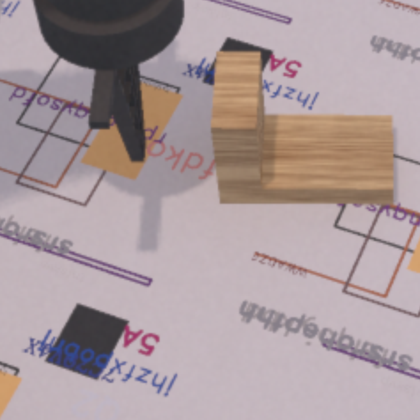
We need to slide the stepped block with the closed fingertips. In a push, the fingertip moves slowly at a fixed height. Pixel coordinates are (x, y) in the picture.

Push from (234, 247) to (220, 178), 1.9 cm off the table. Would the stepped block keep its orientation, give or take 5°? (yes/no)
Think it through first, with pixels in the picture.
In the picture, it goes mostly up.
The center of mass is at (275, 140). Projected to the push's height, it's at (275, 145).
The push's line passes left of the center of mass.
Pushing up, left of the center of mass, turns it clockwise.
Answer: no
